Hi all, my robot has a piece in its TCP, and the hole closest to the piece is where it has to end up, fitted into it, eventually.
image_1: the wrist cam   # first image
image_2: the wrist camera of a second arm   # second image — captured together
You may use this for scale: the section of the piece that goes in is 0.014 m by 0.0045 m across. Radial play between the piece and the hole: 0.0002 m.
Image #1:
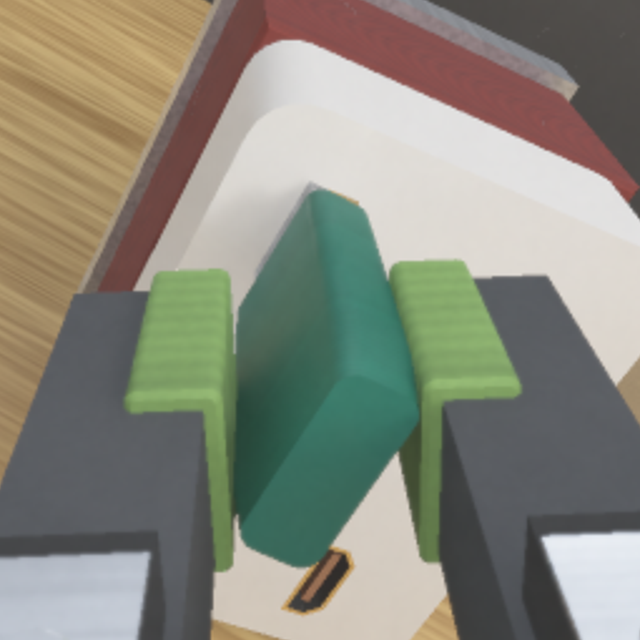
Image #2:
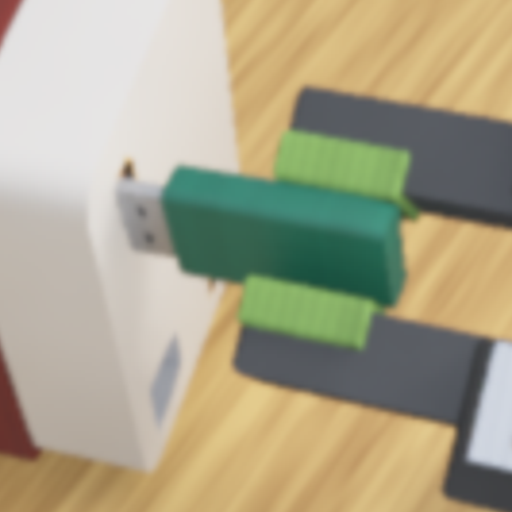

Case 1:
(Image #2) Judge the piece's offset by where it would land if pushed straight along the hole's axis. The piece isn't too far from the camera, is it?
No, it isn't.
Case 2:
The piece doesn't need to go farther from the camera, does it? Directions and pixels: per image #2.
Yes, it does.
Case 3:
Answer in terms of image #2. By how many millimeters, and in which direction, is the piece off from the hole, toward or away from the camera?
3.3 mm toward the camera
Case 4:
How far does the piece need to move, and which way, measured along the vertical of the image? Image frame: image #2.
2.7 mm toward the top
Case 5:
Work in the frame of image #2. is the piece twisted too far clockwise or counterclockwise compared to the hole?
clockwise
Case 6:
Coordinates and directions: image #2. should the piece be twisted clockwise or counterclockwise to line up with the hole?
counterclockwise
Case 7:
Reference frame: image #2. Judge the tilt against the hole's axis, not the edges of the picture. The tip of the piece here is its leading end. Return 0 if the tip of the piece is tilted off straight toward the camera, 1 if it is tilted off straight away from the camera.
1
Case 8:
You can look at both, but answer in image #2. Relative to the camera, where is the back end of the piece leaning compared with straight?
Toward the camera
